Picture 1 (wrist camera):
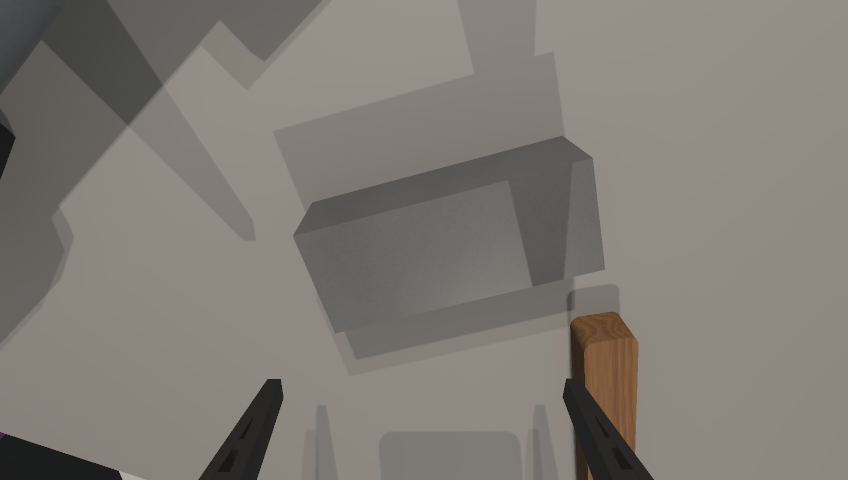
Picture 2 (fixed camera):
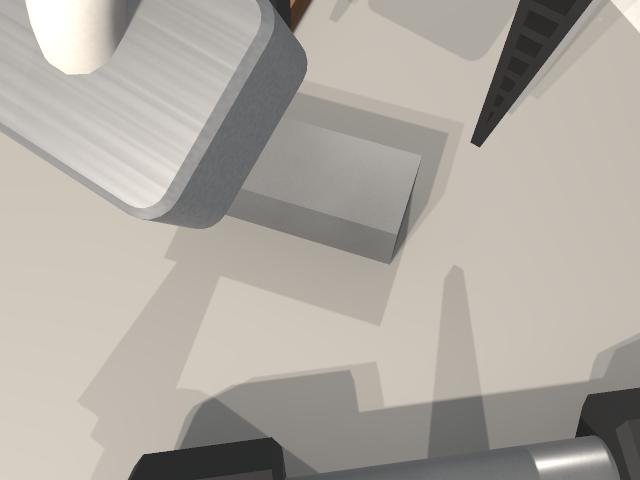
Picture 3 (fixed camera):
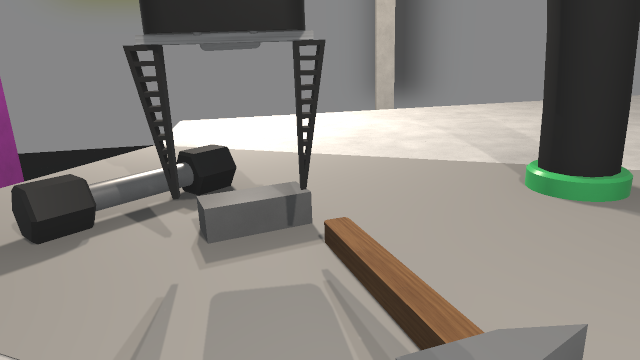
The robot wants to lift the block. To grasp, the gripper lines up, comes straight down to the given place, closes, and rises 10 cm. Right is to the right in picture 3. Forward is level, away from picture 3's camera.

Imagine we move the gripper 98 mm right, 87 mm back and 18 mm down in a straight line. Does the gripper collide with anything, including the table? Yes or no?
No
